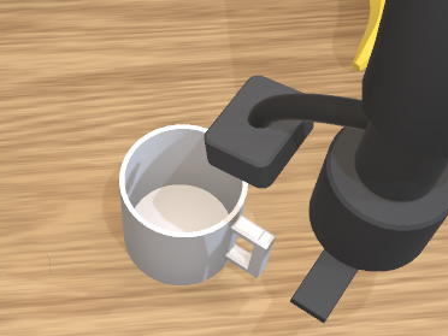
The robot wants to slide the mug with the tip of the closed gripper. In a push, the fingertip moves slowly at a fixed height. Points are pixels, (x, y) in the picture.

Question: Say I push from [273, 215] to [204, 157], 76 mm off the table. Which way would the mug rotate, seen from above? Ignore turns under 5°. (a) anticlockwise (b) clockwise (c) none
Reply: a
